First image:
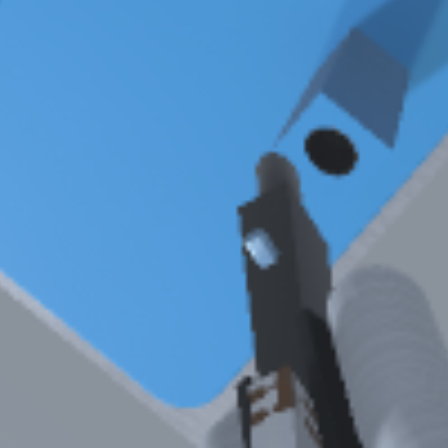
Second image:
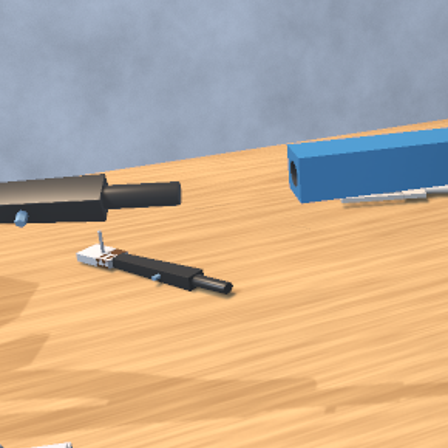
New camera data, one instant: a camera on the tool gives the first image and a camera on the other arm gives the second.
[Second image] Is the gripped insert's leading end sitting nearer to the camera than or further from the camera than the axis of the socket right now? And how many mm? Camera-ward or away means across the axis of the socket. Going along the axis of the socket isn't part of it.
nearer, 4.1 mm

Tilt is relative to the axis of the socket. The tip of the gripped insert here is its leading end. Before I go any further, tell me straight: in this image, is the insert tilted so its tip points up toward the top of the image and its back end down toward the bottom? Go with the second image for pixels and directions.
No

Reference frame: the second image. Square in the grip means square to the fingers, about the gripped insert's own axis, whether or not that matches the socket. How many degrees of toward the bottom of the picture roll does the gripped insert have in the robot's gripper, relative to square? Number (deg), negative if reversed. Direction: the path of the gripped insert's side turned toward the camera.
21

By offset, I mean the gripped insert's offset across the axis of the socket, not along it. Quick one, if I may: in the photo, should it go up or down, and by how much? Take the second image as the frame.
Up, 1.2 mm

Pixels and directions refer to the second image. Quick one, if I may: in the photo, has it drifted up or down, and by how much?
Down, 1.2 mm

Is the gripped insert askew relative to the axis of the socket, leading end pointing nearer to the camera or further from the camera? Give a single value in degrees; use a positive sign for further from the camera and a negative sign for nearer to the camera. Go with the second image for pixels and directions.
-11

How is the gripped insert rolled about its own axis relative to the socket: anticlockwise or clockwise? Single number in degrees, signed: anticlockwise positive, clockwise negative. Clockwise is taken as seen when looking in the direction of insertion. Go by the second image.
-21

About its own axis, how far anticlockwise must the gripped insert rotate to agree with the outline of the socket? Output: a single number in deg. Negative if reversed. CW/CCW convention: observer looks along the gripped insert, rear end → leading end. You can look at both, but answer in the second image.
21

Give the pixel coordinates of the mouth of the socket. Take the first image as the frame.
(331, 151)

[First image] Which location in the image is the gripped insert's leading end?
(277, 175)

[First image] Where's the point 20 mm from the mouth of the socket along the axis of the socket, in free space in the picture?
(314, 193)

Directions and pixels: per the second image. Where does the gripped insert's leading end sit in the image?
(179, 193)

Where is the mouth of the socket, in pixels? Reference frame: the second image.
(293, 173)

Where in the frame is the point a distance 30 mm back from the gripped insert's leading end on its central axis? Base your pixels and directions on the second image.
(17, 202)

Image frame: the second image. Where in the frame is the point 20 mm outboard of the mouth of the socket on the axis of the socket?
(194, 185)

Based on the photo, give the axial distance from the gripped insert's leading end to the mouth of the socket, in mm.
23.1 mm

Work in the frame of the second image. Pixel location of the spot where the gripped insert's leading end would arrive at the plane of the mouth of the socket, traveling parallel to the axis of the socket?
(298, 179)

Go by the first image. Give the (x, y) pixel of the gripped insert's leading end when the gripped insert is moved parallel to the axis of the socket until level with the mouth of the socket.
(301, 128)
